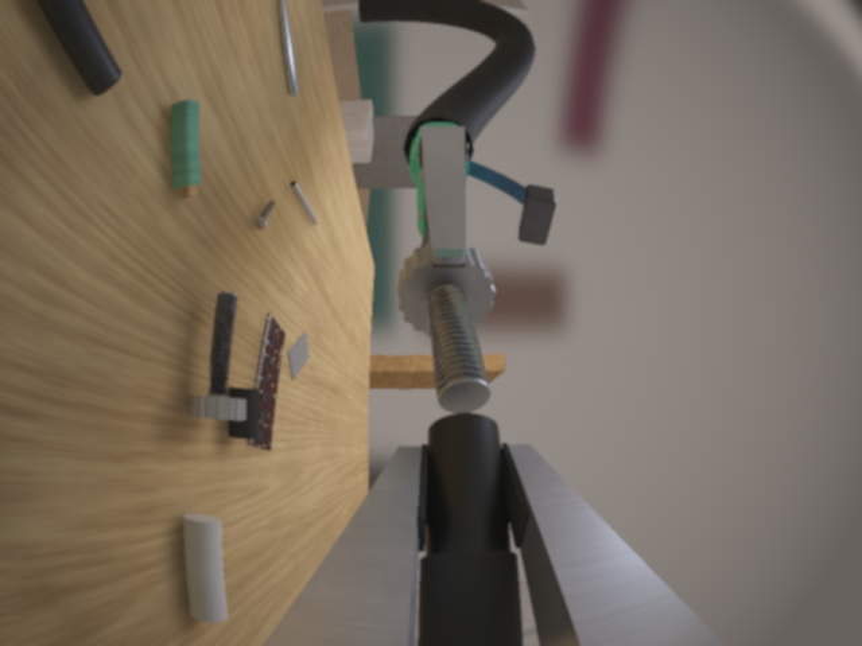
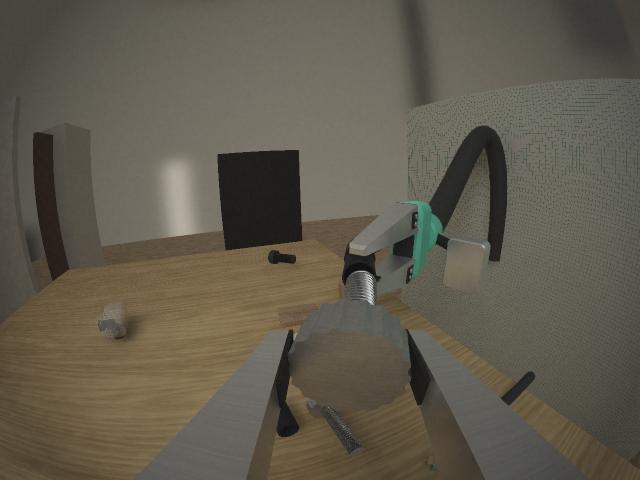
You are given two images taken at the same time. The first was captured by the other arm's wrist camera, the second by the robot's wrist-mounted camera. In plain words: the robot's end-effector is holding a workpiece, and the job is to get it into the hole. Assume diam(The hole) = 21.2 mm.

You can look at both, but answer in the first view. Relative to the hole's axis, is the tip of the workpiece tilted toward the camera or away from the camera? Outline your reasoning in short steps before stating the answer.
Tip at [464, 398]
50 mm back along its center line: [449, 313]
If it were straight, that would be at [458, 308]
The difference has a component of 3.4 px away from the camera
At about 1.67 px/mm, that's 3.4 / 1.67 = 2.0 mm
Its back end leans asin(2.0 / 50) = 2° that way, so its tip points toward the camera
Answer: toward

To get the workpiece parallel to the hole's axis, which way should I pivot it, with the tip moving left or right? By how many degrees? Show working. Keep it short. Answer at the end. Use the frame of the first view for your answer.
Tip at [464, 398]
50 mm back along its center line: [449, 313]
If it were straight, that would be at [458, 308]
The difference has a component of 8.7 px left
At about 2.17 px/mm, that's 8.7 / 2.17 = 4.0 mm
Its back end leans asin(4.0 / 50) = 5° that way, so its tip points right
Answer: left, 5°

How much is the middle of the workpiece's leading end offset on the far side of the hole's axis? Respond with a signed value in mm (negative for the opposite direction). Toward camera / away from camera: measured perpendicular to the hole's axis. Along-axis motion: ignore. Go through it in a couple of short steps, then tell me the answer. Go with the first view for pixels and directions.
The first view: tip at [464, 398], hole at [463, 431]
The second view: tip at [361, 283], hole at [359, 277]
Let g be the gap along the axis, d the offset away from the first view's camera, and s the offset to the right in the first view
s ≈ 1.1 mm
In the first view it looks 11.6 mm out along the axis: 0.87 g - 0.5 d = 11.6
In the second view it looks 1.6 mm across the axis (right is positive): -0.99 d + 0.13 s = 1.6
Solving: g = 12.5 mm, d = -1.5 mm
Answer: -1.5
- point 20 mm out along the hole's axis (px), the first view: [460, 384]
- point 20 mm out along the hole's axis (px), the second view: [358, 289]
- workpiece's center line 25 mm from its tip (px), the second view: [358, 303]
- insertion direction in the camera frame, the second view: [0.16, -0.22, 0.96]
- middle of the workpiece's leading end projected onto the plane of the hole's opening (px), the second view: [361, 276]
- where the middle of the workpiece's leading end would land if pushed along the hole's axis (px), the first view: [466, 428]

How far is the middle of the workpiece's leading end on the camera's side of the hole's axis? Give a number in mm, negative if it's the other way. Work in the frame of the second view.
+0.9

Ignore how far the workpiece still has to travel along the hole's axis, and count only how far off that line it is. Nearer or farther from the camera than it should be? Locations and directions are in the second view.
nearer
